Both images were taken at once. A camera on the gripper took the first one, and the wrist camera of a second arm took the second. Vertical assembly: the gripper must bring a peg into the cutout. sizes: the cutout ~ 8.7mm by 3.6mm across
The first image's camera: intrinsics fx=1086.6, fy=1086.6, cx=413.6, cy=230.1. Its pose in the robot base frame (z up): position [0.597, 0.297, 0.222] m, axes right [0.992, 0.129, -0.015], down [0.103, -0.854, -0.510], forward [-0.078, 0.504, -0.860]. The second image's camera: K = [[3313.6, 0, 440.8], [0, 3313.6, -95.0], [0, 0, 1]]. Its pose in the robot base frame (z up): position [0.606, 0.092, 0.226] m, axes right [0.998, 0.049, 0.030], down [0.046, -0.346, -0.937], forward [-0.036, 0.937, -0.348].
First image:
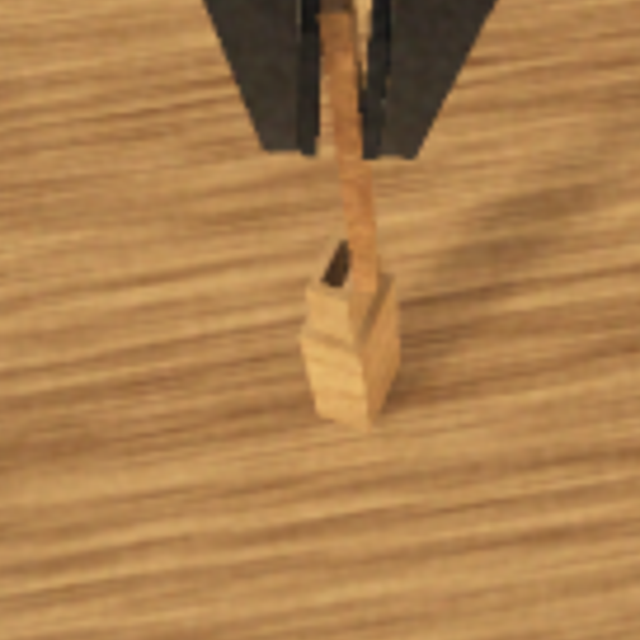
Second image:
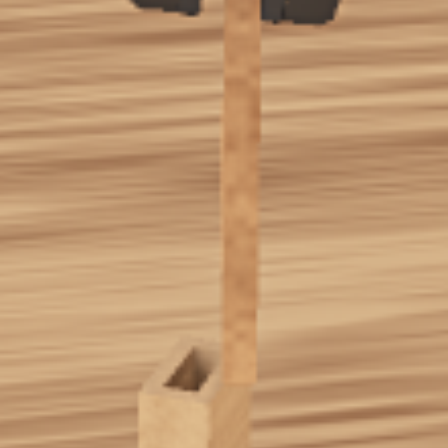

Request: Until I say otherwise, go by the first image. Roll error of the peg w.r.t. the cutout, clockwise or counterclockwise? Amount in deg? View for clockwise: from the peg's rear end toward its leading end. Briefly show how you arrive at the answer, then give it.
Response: Across its leading end, its midline runs from (358, 268) to (373, 268)
Matched to the cutout, that would run from (359, 266) to (373, 271)
So it's rolled about 20° counterclockwise
Final answer: counterclockwise, 20 deg

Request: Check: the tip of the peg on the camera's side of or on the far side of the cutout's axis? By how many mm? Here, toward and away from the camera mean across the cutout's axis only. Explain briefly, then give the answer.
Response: The first image: leading end at (366, 268), cutout at (341, 263)
The second image: leading end at (238, 366), cutout at (195, 369)
Let g be the gap along the axis, d the offset away from the first image's camera, and s the offset to the right in the first image
s ≈ 3.9 mm
In the first image it looks -1.4 mm out along the axis: 0.49 g + 0.87 d - 0.02 s = -1.4
In the second image it looks 0.2 mm out along the axis: 0.88 g + 0.47 d + 0.07 s = 0.2
Solving: g = 1.0 mm, d = -2.1 mm
Final answer: camera's side, 2.1 mm

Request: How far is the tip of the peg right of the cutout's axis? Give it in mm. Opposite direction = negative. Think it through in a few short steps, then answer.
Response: Leading end at (366, 268), cutout at (341, 263)
Gap along the axis ≈ 1.1 mm
Pushed straight in, it lands at (366, 272)
Its miss has a component of 24.3 px right
Scale that way ≈ 6.25 px/mm
Offset = 24.3 / 6.25 = 3.9 mm
Final answer: 3.9
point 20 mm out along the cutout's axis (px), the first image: (331, 196)
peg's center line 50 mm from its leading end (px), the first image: (344, 68)
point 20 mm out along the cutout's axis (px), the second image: (196, 183)
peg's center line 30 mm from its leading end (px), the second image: (241, 83)
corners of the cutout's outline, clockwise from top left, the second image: (193, 346), (227, 352), (197, 392), (162, 386)
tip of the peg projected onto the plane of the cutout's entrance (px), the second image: (238, 376)
